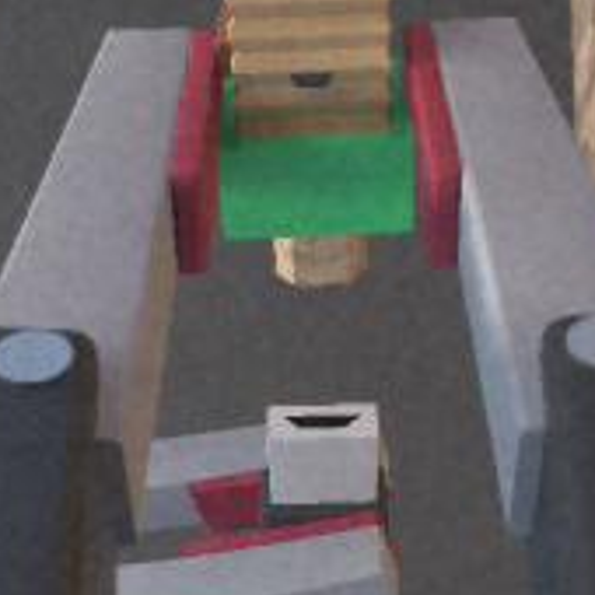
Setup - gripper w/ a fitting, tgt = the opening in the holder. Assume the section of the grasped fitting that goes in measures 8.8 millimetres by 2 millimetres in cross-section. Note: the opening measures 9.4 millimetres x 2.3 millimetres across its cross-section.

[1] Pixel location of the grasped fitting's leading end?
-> (321, 278)

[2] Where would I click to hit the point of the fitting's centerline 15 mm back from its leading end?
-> (315, 150)

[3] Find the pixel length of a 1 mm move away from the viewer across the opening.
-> 5.7

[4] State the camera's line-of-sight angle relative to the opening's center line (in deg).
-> 45.0

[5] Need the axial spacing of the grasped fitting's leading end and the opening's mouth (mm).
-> 29.9

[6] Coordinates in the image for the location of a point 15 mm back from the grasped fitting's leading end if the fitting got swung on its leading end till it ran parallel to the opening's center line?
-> (319, 152)

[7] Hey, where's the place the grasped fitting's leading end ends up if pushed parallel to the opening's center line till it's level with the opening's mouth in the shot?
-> (325, 479)

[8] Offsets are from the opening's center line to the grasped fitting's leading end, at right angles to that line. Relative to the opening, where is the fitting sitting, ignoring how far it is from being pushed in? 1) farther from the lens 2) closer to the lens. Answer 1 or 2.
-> 2

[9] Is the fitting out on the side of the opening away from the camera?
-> No

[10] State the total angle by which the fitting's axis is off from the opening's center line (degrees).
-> 2.0

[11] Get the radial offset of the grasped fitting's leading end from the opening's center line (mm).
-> 9.6
